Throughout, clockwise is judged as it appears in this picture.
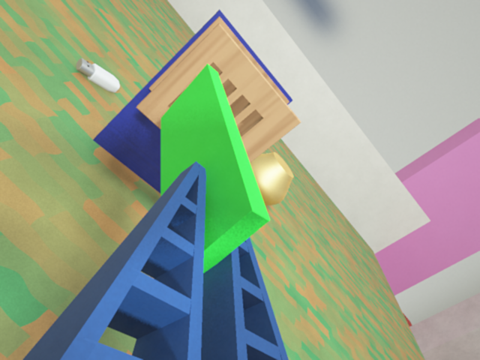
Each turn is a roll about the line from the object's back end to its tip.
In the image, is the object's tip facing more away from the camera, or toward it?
away

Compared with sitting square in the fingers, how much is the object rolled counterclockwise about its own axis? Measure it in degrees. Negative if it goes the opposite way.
5
